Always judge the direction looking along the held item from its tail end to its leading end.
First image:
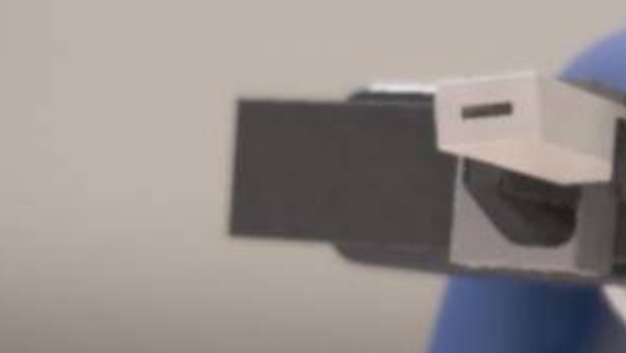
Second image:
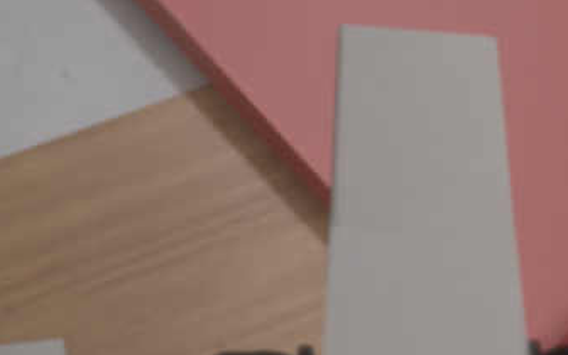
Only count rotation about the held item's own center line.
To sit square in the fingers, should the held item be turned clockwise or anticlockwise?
anticlockwise
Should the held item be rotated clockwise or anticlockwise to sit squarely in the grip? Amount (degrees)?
anticlockwise, 7°
